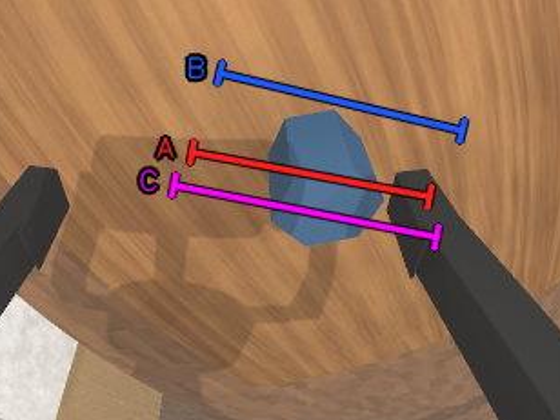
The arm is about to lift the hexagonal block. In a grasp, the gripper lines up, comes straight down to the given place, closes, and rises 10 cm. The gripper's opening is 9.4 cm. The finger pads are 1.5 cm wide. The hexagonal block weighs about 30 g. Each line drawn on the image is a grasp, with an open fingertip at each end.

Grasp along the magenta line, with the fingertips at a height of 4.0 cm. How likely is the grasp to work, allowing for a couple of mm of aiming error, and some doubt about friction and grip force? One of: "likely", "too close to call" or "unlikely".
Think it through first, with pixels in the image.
Open fingertips: (173, 185) and (436, 237)
Way in: clear.
Between the pads: nothing. They close 0.4 cm short of it.
Answer: unlikely
